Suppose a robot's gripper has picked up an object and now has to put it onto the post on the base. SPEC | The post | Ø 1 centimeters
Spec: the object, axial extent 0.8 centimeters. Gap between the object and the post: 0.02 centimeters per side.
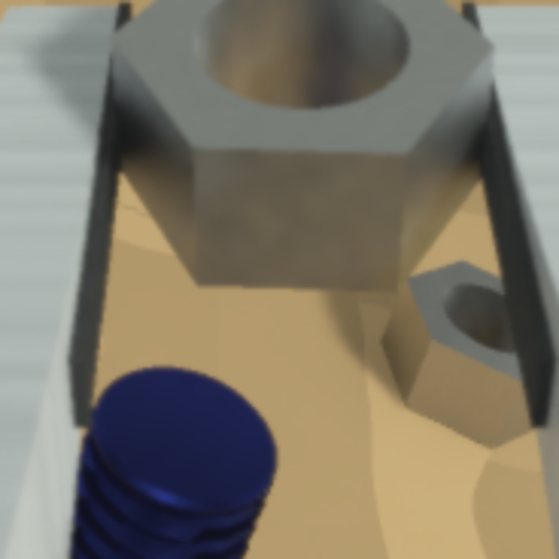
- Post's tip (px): (187, 430)
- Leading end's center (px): (299, 176)
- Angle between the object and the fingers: 90 degrees
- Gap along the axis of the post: 12.1 mm
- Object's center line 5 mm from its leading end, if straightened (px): (329, 93)
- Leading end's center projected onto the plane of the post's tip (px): (231, 365)
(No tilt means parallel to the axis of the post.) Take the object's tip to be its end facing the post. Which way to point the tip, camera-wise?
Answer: Toward the camera.
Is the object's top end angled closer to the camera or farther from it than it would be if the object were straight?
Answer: It's angled closer to the camera.
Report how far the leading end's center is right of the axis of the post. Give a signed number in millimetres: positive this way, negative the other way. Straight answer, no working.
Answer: 1.0
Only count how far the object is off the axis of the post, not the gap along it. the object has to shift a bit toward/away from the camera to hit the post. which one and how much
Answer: toward, 6.0 mm
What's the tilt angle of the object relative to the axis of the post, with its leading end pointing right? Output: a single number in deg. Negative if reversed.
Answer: 14
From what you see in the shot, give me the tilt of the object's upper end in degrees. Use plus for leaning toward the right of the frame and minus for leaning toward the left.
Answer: -14°
